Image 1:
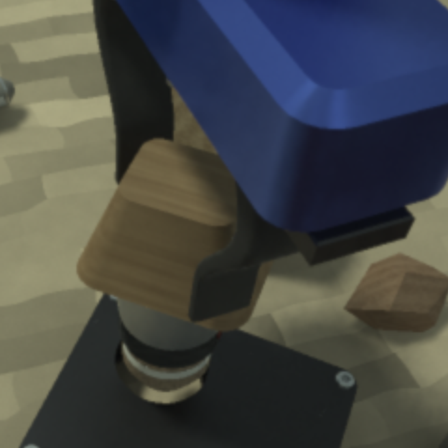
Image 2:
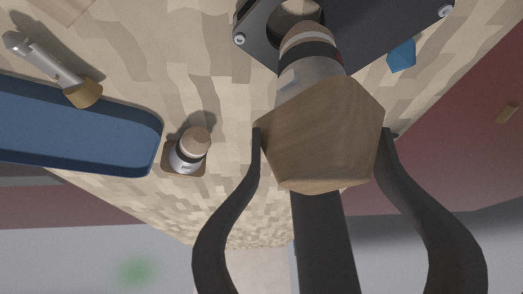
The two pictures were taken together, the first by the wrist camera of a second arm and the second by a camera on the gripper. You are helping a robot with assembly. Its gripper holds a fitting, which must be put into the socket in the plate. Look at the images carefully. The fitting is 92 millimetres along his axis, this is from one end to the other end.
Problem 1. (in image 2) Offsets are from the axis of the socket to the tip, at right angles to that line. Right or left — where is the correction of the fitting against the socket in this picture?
Left
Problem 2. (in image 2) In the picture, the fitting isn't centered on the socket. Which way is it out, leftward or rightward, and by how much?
Rightward, 4.7 mm
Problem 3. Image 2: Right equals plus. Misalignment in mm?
4.7 mm
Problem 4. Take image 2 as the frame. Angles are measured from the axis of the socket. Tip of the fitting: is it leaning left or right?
Right.
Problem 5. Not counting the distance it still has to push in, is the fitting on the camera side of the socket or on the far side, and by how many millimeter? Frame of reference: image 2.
On the far side, 3.5 mm.
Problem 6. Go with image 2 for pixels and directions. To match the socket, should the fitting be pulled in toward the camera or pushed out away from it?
Pulled in
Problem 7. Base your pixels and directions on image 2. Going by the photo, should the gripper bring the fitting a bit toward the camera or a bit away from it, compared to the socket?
A bit toward the camera, 3.5 mm.
